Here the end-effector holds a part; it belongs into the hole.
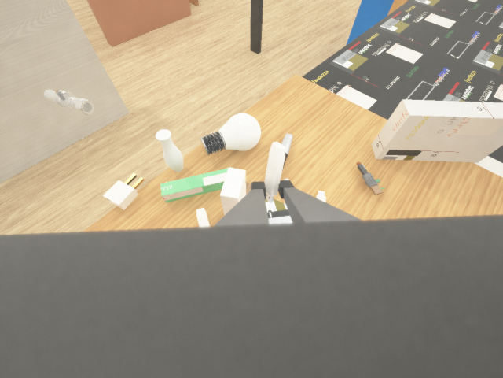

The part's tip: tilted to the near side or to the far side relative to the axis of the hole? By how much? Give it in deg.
near side, 2°

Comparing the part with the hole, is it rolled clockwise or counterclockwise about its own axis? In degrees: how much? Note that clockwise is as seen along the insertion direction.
Hard to tell from this view: somewhere between 3° counterclockwise and 32° counterclockwise. I'd look again from closer, or from another side.

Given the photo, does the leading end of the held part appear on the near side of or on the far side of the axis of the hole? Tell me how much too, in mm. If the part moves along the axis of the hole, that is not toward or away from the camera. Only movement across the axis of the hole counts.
far side, 5.5 mm

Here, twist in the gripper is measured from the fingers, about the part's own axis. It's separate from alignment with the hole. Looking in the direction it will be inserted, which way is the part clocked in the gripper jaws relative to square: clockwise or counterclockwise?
Counterclockwise

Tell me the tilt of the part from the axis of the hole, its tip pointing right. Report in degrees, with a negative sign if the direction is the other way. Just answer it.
-9

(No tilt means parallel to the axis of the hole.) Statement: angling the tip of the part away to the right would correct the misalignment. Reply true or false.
true

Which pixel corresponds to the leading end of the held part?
(268, 199)

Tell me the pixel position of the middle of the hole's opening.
(270, 213)

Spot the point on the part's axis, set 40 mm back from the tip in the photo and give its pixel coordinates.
(278, 147)

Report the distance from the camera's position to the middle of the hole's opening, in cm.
16.1 cm

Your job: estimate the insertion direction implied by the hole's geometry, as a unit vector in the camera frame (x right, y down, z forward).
[0.05, 0.81, 0.58]

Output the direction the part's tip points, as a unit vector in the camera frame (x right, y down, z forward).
[-0.11, 0.82, 0.56]

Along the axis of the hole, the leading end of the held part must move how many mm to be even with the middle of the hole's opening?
8.4 mm

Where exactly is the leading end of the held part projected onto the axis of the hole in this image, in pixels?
(270, 204)

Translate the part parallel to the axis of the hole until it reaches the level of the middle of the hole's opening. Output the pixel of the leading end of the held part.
(268, 208)

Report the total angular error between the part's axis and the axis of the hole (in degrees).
9°
